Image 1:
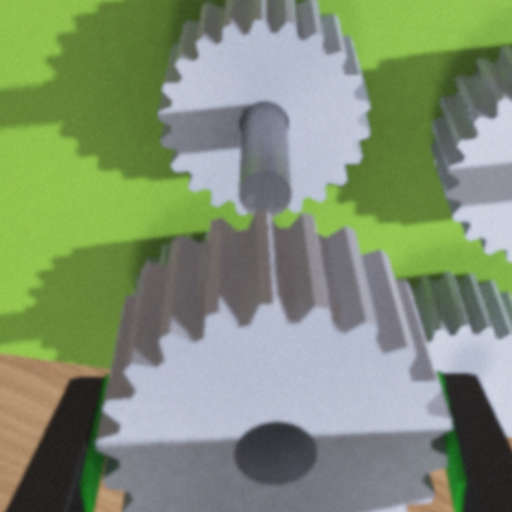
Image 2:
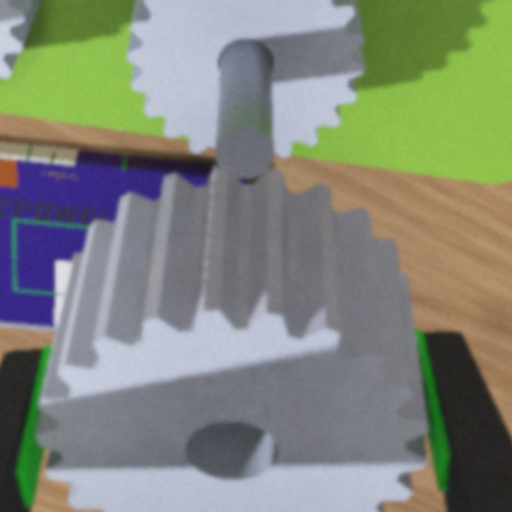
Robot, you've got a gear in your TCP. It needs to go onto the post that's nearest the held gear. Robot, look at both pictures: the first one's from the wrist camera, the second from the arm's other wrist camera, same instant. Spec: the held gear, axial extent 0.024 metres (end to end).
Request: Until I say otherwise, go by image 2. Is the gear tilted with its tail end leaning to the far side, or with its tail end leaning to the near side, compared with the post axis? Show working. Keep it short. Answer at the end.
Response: If it were straight, the gear would be seen about 41° from end-on
It's seen about 44° from end-on
Its tail end leans 44 - 41 = 3° to the far side, so its leading end points to the near side
Final answer: far side
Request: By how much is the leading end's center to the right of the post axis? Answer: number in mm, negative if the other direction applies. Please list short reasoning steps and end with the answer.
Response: Leading end at [238, 303], post at [244, 153]
Gap along the axis ≈ 40.3 mm
Pushed straight on, it lands at [241, 137]
Its miss has a component of 3.6 px left
Scale that way ≈ 6.3 px/mm
Offset = 3.6 / 6.3 = 0.6 mm
Final answer: -0.6
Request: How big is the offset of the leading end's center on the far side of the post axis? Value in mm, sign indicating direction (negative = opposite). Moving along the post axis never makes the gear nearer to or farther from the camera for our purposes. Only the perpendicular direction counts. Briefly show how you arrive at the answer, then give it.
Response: Image 2: leading end at [238, 303], post at [244, 153]
Image 1: leading end at [269, 345], post at [265, 194]
Let g be the gap along the axis, d the offset away from image 2's camera, and s the offset to the right in image 2
s ≈ -0.6 mm
In image 2 it looks 19.0 mm out along the axis: 0.54 g + 0.84 d = 19.0
In image 1 it looks 21.7 mm out along the axis: 0.47 g - 0.88 d - 0.05 s = 21.7
Solving: g = 40.1 mm, d = -3.2 mm
Final answer: -3.2
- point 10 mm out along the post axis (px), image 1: [265, 222]
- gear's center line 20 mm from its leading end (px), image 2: [232, 424]
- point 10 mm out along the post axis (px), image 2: [244, 189]
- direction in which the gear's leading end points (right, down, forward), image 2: [0.03, -0.65, 0.76]
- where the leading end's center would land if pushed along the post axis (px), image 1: [267, 210]
